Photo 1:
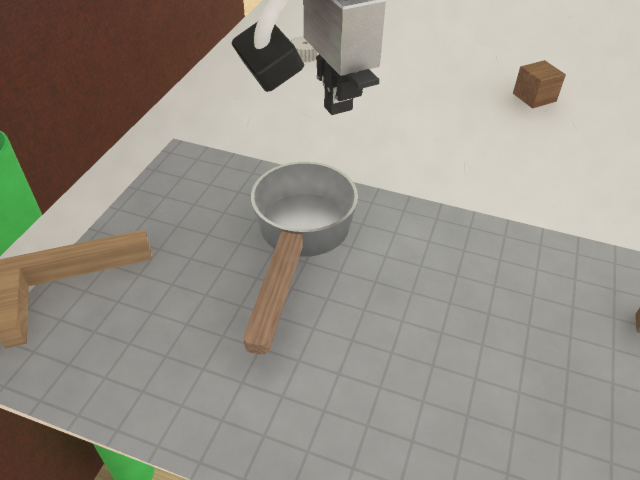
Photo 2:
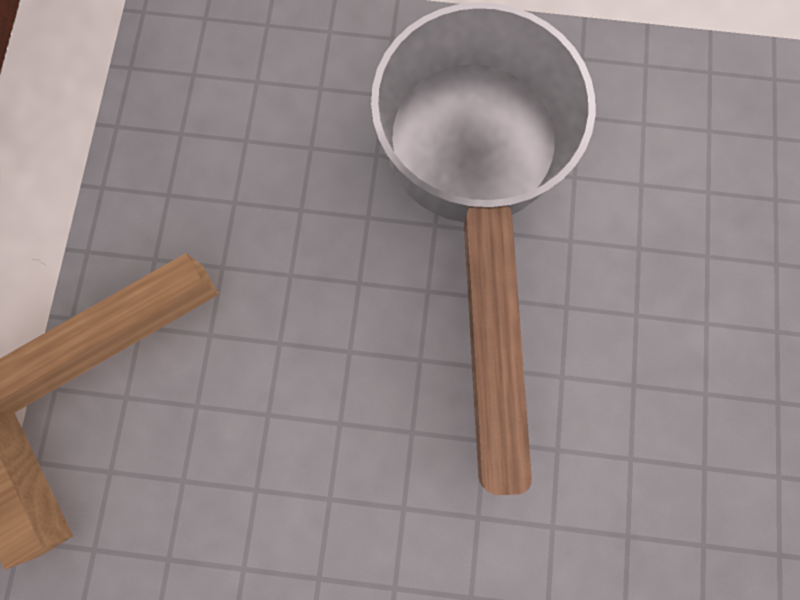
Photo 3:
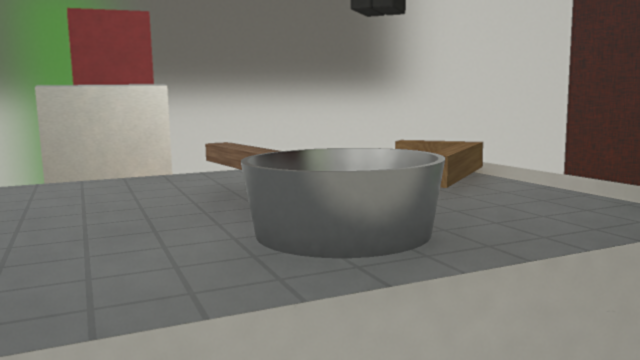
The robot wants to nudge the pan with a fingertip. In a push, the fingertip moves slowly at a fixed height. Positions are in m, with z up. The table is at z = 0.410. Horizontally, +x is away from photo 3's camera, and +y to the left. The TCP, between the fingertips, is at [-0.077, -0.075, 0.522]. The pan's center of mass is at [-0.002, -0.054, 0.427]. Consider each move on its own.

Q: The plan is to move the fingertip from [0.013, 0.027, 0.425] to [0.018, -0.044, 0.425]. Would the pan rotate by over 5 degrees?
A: Yes

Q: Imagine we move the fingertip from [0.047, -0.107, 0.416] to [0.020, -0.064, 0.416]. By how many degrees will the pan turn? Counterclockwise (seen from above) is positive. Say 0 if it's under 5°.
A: 17

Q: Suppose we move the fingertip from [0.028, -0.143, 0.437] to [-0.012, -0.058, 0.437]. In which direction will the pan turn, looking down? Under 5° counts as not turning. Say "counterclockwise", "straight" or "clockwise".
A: clockwise

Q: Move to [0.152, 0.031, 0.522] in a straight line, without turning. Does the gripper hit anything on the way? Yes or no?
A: No

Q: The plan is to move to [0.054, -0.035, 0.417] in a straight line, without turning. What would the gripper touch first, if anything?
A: The pan
